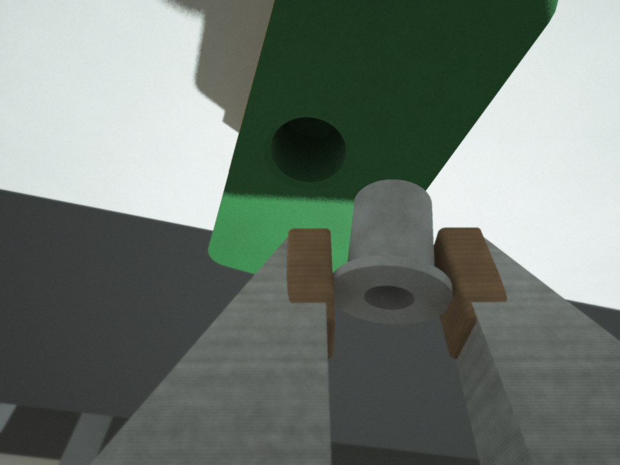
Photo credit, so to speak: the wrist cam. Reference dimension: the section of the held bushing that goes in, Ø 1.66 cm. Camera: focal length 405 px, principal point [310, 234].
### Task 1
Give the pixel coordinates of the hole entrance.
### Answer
[307, 155]
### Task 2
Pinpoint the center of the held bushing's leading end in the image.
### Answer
[392, 206]
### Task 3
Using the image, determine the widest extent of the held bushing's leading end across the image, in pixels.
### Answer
78
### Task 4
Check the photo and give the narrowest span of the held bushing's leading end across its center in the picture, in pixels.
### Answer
50
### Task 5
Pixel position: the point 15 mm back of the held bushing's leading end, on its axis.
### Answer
[390, 264]
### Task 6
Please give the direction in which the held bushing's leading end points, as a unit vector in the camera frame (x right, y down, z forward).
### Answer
[0.14, -0.80, 0.58]
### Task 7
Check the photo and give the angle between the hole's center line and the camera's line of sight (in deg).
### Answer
34
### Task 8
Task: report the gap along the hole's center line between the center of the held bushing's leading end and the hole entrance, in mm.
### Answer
18.2
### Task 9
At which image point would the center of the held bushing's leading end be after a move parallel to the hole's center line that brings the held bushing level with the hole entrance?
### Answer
[386, 158]
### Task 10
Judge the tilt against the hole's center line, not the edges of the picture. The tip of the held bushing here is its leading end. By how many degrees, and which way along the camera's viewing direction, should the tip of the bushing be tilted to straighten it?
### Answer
9° away from the camera
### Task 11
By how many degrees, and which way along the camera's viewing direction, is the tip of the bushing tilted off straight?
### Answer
9° toward the camera
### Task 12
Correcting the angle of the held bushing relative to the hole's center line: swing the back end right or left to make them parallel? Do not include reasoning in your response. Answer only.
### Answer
right
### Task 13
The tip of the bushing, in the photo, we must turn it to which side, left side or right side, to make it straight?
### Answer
left
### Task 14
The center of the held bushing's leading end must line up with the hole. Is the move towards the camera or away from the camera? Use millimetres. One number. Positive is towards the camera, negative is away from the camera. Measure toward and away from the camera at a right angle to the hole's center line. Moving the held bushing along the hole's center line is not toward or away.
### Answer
1.3
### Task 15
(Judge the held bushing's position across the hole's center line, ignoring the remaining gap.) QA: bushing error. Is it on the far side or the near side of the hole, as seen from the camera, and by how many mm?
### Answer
Far side, 1.3 mm
